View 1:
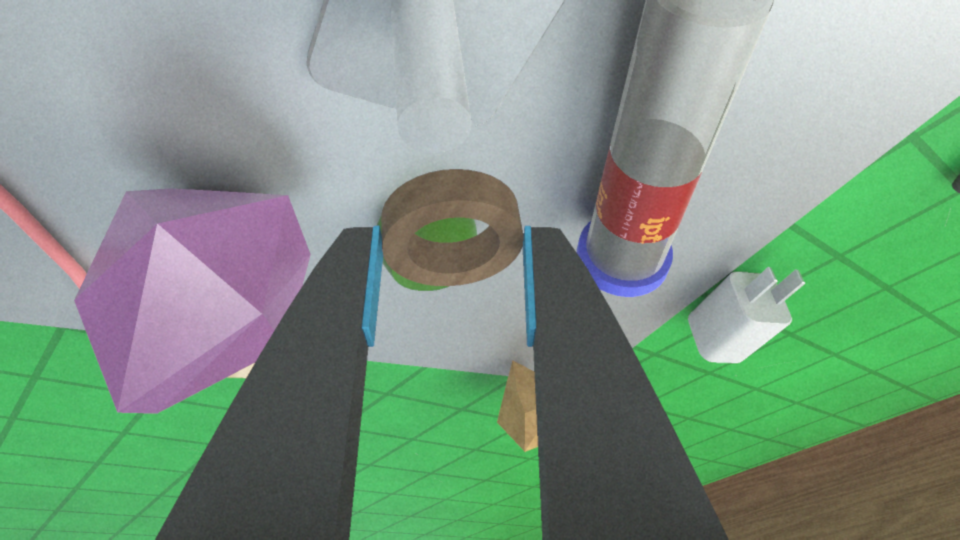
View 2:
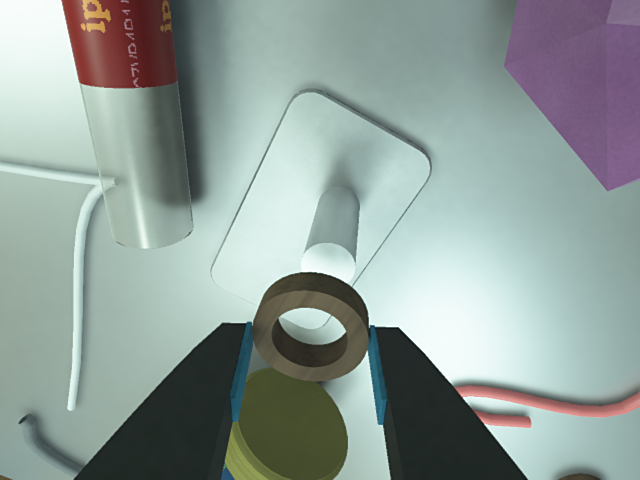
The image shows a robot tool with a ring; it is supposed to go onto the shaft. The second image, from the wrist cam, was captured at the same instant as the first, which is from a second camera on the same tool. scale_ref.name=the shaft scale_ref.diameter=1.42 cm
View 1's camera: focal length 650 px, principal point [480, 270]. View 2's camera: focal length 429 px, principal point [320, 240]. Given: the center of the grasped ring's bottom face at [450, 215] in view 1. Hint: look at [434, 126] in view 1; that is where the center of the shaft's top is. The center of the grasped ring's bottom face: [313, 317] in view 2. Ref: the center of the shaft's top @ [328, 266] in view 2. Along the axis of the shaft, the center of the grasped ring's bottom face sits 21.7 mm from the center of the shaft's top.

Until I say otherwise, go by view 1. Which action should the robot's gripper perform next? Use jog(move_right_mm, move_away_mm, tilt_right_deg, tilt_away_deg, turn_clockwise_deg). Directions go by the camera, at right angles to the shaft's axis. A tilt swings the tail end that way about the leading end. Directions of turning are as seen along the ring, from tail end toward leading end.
jog(-1.0, -0.7, 0, 0, 0)
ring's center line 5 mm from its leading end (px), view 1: [452, 238]
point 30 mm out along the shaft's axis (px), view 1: [448, 252]
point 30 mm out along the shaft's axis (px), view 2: [313, 346]
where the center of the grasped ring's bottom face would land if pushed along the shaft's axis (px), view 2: [324, 264]
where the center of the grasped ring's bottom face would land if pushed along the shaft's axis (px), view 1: [440, 128]
